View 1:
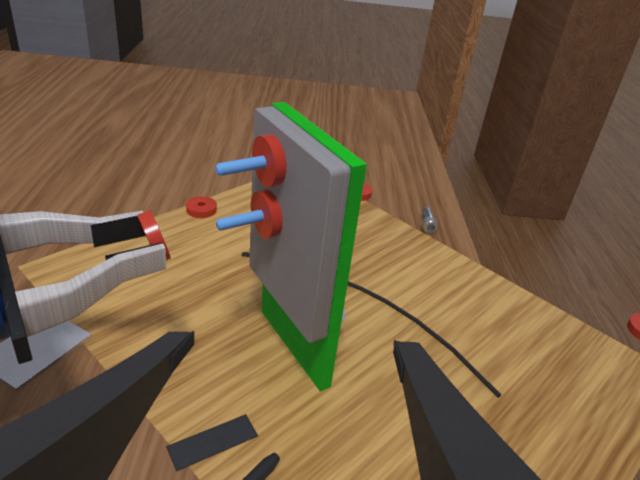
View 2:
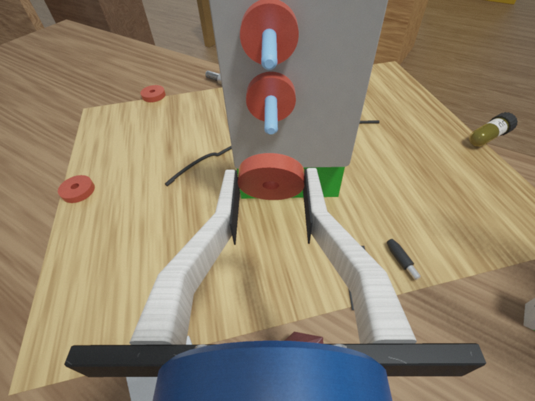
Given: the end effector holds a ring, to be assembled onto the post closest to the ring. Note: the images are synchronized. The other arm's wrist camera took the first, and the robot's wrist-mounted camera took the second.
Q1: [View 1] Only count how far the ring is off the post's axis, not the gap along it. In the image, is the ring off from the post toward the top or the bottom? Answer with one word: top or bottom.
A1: top

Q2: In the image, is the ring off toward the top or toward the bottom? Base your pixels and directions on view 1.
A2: Top

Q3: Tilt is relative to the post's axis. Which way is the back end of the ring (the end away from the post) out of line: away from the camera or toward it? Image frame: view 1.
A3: Away from the camera

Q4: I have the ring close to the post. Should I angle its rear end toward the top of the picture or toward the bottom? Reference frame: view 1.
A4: Top

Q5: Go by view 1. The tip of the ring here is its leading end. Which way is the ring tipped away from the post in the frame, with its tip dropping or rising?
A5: rising

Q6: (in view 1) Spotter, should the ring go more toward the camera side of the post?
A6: No
